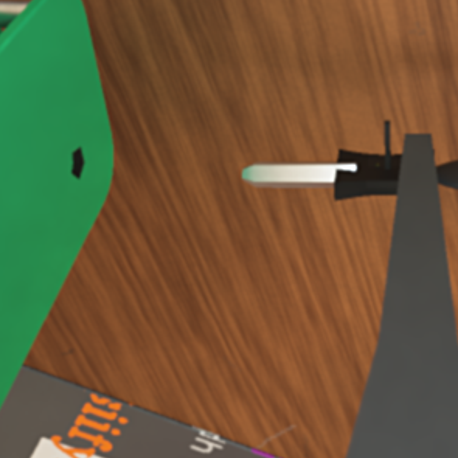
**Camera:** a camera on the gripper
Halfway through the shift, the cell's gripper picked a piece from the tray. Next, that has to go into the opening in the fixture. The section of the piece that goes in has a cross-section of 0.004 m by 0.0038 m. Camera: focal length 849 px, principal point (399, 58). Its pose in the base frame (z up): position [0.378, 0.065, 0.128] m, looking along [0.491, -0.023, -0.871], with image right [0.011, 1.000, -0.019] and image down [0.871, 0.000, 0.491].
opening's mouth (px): (77, 162)

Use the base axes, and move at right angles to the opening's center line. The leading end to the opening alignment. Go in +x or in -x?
-x

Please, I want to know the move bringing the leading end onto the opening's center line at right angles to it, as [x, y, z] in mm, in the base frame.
[-1.5, 0.0, -0.7]
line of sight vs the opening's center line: 68°
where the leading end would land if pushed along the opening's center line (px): (78, 173)
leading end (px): (243, 174)

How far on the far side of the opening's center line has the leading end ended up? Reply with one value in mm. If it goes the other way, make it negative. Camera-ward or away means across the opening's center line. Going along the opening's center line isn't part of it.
0.3

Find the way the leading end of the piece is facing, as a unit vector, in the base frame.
[0.00, -1.00, 0.00]
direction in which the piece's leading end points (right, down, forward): [-1.00, 0.00, 0.02]

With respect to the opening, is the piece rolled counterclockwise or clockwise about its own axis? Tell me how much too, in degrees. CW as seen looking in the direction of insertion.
Hard to tell from this view: probably between 15° clockwise and 13° counterclockwise. I'd look again from closer, or from another side.
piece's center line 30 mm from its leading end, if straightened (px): (437, 174)
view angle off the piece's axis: 78°

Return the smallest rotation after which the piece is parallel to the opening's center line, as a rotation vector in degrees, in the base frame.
[0, 0, 0]
